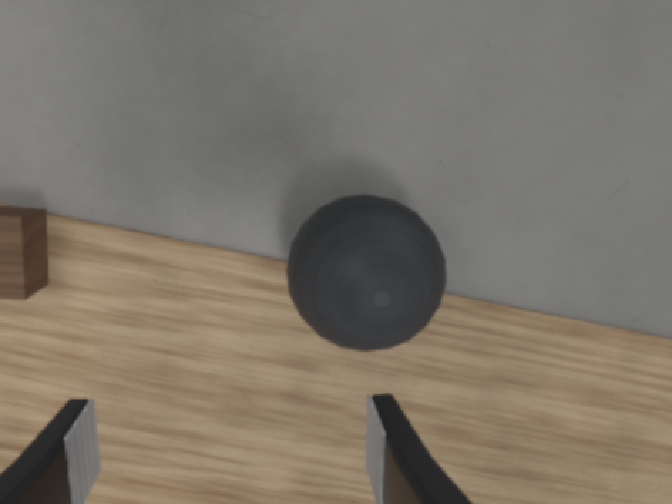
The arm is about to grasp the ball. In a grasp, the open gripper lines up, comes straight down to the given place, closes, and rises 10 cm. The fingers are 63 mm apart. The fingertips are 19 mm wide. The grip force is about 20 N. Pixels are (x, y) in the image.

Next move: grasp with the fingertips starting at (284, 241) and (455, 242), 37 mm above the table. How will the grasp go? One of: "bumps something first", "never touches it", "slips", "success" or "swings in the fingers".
success
